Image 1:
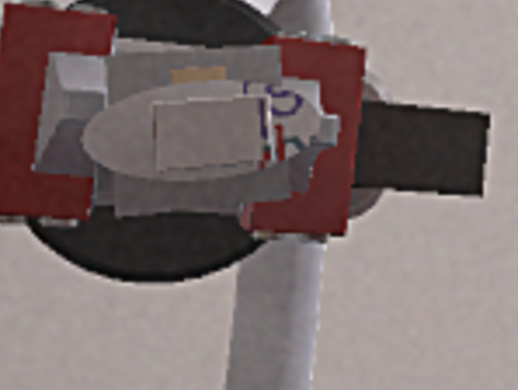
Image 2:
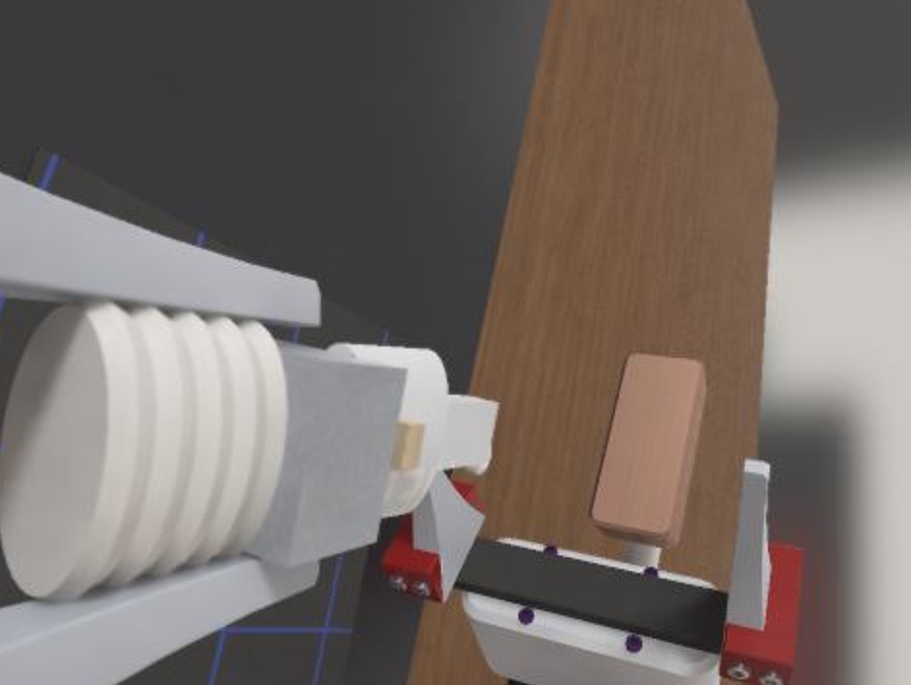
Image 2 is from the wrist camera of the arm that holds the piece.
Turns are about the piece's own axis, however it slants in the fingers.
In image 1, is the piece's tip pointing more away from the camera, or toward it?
toward

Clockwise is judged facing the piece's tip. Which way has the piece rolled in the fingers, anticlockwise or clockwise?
anticlockwise

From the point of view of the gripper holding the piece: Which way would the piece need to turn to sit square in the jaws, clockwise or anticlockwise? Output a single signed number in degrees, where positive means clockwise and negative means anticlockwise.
-11

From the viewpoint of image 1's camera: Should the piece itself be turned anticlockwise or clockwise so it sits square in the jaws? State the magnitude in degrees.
11° clockwise
